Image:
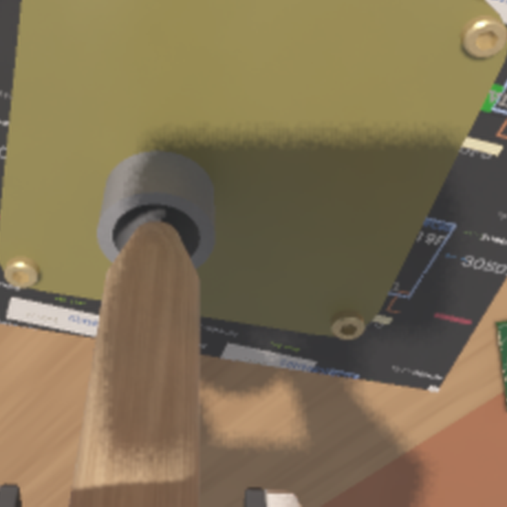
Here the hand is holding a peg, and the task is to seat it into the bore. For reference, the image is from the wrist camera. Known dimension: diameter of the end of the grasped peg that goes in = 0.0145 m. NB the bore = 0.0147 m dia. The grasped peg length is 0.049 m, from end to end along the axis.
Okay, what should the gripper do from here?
It's lined up and straight, so push it straight in.
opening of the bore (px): (156, 237)
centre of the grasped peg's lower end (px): (156, 237)
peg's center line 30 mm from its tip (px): (140, 434)
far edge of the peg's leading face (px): (154, 254)
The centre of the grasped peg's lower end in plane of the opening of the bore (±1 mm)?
yes
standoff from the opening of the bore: 0.2 mm
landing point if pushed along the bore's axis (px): (156, 237)
